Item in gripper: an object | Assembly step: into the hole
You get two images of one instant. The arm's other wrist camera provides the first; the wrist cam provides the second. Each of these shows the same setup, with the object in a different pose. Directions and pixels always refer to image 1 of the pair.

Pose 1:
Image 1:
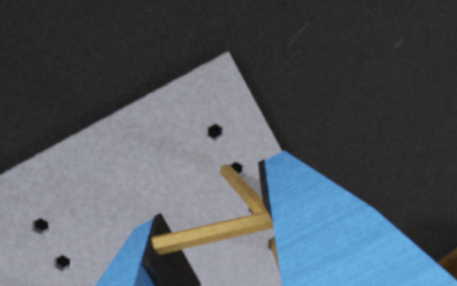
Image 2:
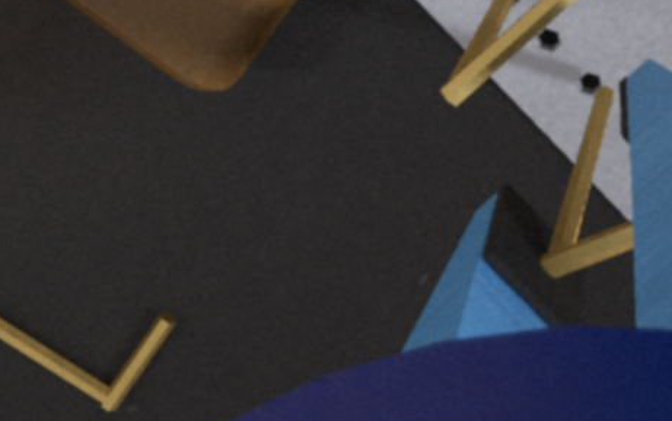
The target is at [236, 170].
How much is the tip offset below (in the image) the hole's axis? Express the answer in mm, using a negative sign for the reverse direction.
-1
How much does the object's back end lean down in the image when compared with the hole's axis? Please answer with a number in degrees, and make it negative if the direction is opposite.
-3.5
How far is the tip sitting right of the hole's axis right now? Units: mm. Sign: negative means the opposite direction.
-3
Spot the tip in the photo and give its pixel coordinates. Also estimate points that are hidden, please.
[225, 170]
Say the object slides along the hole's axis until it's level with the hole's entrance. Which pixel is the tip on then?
[224, 166]

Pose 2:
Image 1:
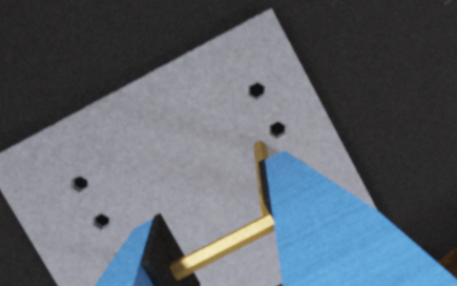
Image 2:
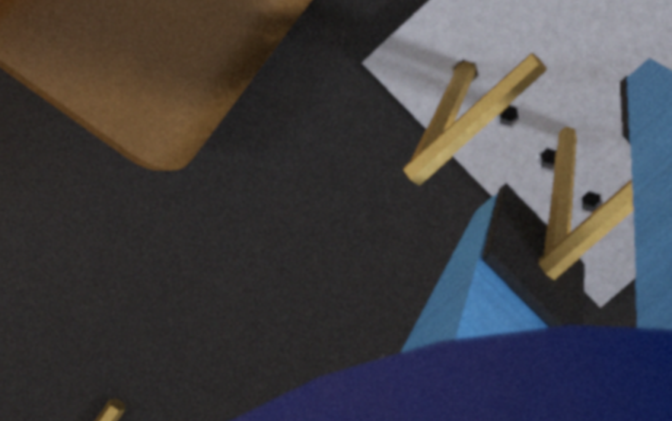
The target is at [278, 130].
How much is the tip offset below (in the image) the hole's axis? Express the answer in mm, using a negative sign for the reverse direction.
4
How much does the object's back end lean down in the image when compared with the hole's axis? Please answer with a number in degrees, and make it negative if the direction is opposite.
0.0
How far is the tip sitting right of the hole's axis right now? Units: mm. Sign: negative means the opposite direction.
-4
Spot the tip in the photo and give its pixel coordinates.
[260, 146]
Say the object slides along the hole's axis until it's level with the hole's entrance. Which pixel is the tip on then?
[259, 146]
